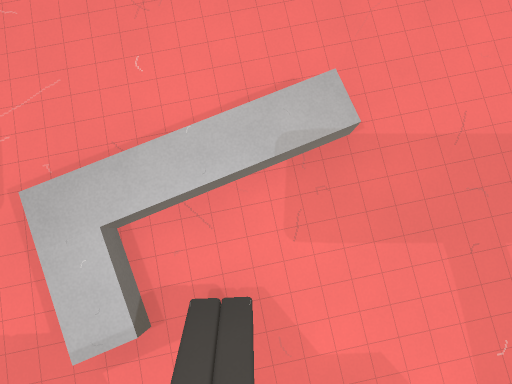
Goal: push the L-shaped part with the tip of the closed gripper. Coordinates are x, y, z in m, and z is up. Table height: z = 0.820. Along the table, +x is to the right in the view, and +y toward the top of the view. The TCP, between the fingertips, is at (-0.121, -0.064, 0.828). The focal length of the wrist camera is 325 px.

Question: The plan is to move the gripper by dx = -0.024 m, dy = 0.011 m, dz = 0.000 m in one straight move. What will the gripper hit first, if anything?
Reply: The L-shaped part

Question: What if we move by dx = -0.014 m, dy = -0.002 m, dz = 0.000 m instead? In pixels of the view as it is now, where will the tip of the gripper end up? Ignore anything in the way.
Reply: (170, 318)

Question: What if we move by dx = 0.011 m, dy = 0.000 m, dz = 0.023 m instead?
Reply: (260, 333)
